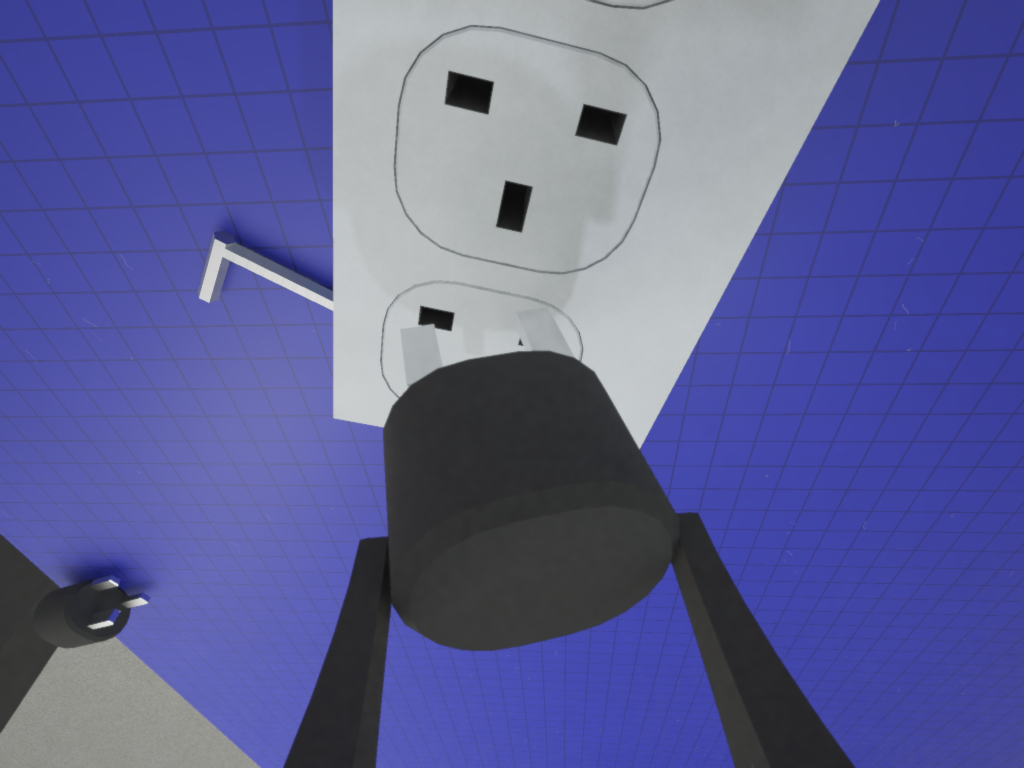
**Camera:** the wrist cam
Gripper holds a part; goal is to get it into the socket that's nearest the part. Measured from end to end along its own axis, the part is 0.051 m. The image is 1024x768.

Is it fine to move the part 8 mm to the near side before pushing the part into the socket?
Not yet. That move goes the wrong way. Tilt the part's tail end 15° left and 6° to the far side, pivoting on its leading end. Roll it 14° clockwise, as seen from its tail end. Move the part 8 mm to the far side. Then guide it straight in.
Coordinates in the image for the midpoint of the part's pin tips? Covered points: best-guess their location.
[479, 365]
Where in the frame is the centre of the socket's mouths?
[479, 362]
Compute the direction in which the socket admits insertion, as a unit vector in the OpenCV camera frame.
[0.06, -0.65, 0.76]
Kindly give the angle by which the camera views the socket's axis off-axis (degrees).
39
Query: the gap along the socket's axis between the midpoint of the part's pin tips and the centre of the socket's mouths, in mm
10
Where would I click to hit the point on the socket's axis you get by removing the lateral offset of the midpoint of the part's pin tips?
[474, 393]
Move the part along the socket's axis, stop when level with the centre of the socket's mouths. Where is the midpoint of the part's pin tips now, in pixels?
[484, 335]
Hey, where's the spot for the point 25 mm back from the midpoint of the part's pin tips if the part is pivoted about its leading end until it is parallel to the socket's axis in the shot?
[464, 458]
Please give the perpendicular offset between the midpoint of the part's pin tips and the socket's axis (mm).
8
